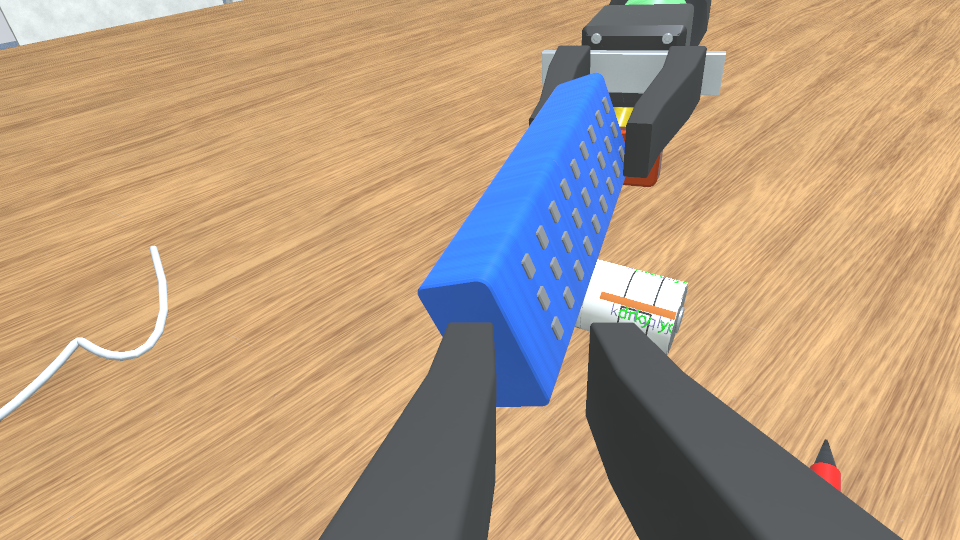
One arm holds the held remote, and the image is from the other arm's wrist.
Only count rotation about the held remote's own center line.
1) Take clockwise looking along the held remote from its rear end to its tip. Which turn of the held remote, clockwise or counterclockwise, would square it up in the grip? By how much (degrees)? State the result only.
Counterclockwise, 19 degrees
